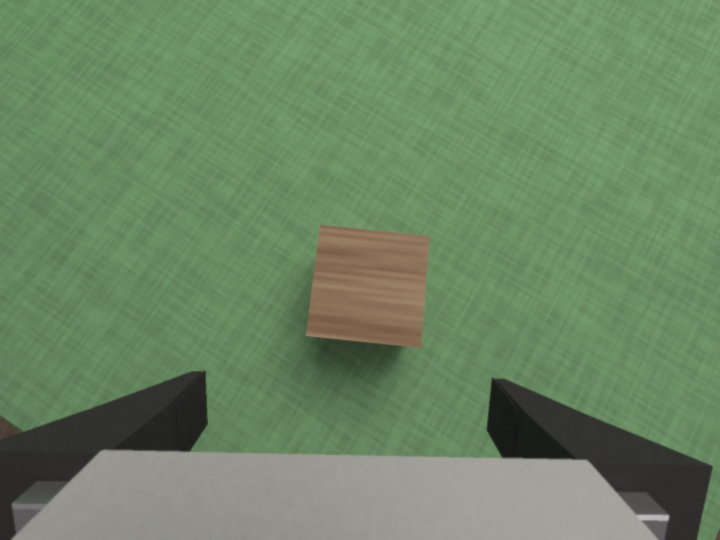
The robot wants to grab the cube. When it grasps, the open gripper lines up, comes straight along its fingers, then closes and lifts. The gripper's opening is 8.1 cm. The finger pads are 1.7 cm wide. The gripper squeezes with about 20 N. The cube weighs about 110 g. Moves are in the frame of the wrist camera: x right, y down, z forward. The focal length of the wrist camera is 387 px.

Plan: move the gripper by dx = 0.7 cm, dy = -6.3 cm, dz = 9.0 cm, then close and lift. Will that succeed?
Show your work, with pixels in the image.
Open fingertips: (290, 219) and (445, 224)
Their height above the table: 5.3 cm
Way in: clear.
The fingers overlap it by 0.6 cm from their tips.
Width at the pads: 5.5 cm
Once gripped, the pads press on it head-on.
Weight: about 110 g
Center of mass: (367, 291)
The pads can hold that.
Answer: Yes
